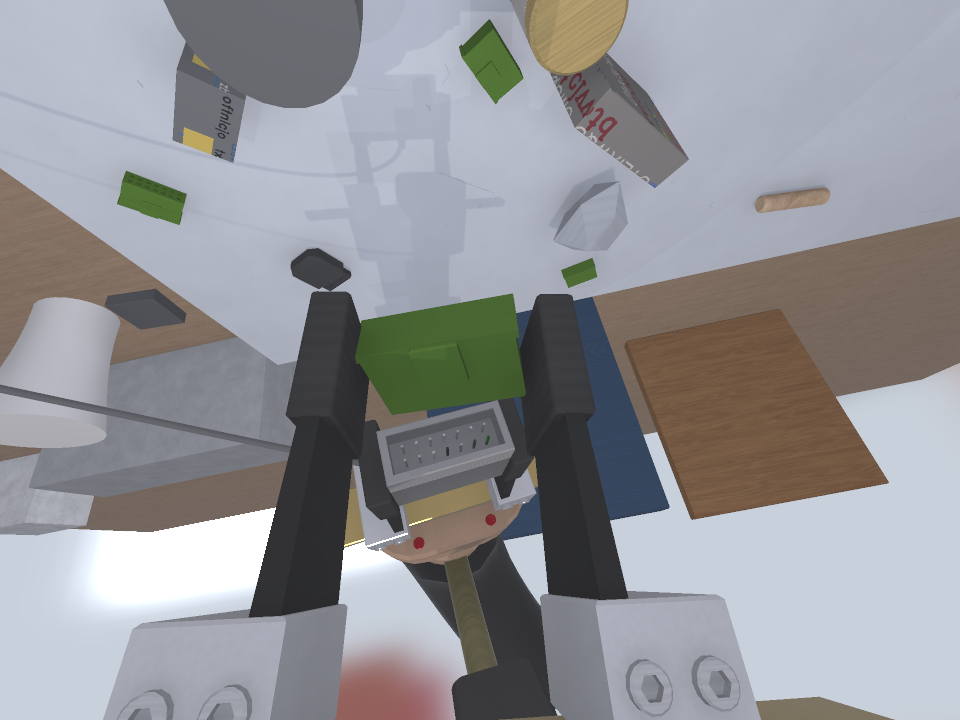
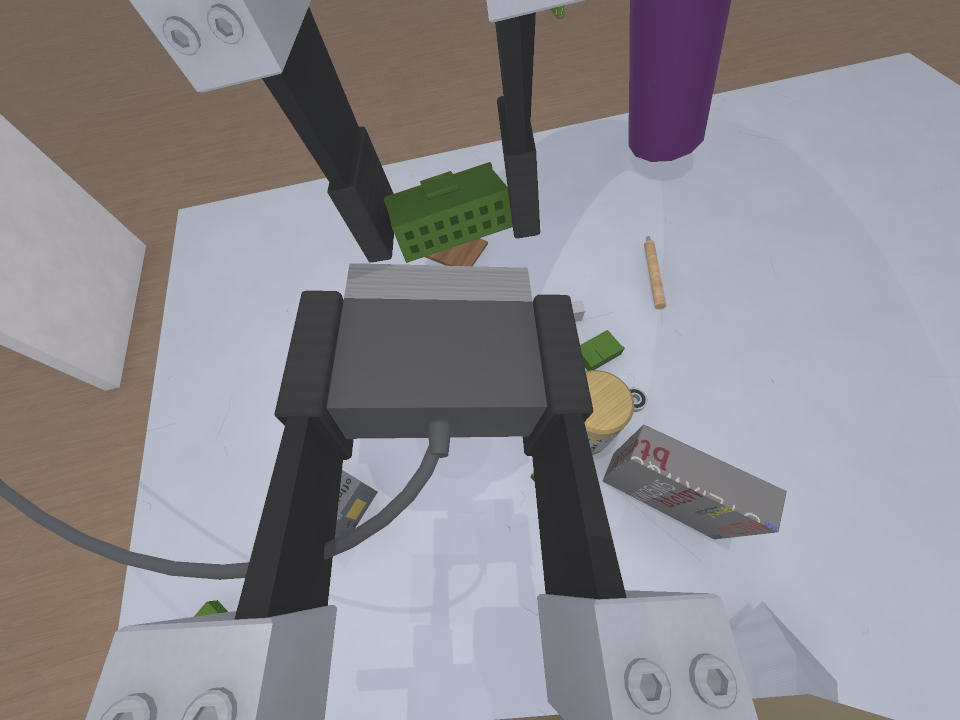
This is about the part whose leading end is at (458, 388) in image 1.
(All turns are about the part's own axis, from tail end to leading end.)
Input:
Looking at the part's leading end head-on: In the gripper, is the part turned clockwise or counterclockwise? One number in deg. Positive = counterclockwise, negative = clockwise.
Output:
2
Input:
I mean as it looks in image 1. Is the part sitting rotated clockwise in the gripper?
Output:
Yes
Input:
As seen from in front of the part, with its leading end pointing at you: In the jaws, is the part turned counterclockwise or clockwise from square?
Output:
Counterclockwise
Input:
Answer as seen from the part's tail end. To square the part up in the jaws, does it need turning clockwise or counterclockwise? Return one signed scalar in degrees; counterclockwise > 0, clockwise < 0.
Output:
2
